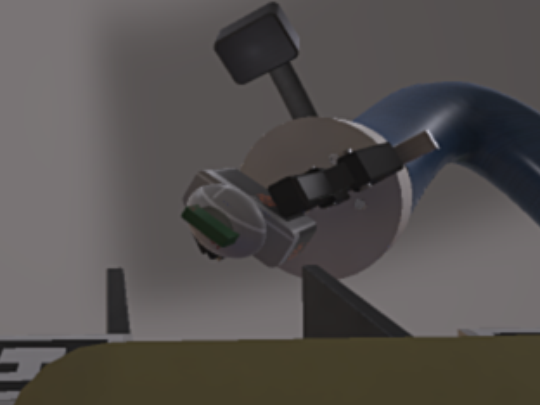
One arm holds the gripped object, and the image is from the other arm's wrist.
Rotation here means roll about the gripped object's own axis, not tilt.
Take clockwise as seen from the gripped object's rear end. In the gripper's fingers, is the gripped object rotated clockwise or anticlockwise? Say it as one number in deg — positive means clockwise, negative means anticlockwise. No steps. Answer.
29
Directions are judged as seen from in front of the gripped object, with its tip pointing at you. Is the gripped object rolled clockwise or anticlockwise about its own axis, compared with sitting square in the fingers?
anticlockwise
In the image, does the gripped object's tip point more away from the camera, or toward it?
toward
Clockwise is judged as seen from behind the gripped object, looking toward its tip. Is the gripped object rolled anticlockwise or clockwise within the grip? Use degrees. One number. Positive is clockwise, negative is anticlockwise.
29
